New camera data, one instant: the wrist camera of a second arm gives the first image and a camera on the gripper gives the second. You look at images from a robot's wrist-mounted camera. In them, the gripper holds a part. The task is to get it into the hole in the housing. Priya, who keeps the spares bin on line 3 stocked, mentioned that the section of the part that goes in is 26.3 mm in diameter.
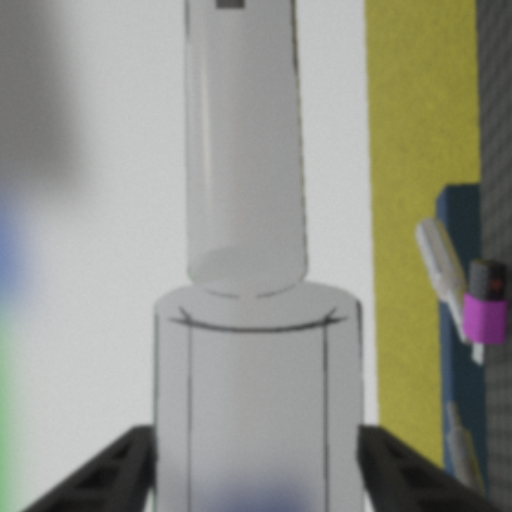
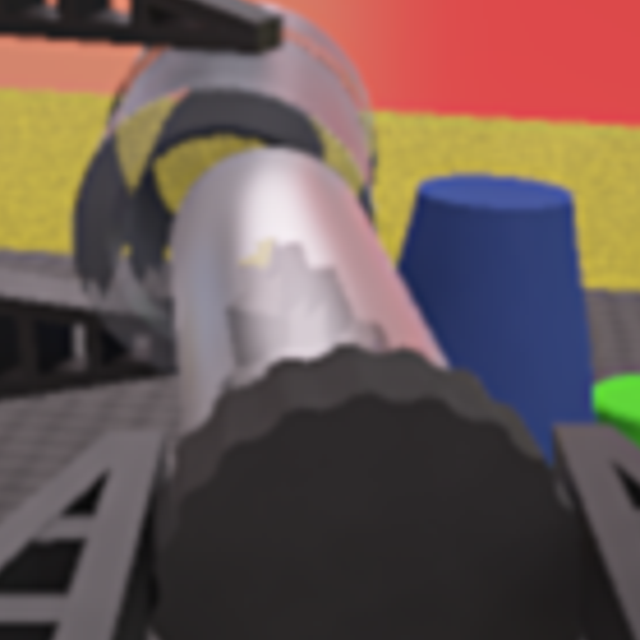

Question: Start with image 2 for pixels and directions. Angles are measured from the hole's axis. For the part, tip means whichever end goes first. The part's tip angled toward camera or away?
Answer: away
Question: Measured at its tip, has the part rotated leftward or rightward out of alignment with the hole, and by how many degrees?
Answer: Leftward, 5°
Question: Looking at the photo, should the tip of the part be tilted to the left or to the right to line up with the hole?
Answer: To the right.
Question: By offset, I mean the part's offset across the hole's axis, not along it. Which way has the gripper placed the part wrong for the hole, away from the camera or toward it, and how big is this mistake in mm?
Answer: Toward the camera, 3 mm.
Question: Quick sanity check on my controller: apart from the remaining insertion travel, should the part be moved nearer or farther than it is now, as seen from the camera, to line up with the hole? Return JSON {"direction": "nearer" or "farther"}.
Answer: {"direction": "farther"}
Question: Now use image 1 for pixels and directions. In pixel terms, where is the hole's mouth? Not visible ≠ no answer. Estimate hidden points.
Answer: [257, 309]
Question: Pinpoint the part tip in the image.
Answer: [247, 276]
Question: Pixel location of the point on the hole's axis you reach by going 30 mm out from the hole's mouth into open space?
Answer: [257, 168]
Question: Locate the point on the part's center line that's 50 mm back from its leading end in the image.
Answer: [241, 72]
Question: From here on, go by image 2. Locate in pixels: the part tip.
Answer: [269, 246]
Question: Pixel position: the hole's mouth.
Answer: [224, 242]
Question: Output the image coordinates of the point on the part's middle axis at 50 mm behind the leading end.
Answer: [304, 364]
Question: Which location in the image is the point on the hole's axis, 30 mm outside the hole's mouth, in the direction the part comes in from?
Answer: [211, 310]
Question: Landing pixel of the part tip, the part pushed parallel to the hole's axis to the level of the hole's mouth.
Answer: [271, 228]
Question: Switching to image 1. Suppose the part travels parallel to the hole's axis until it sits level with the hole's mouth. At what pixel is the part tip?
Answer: [247, 317]
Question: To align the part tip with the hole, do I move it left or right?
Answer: Right
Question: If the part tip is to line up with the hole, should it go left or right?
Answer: Right
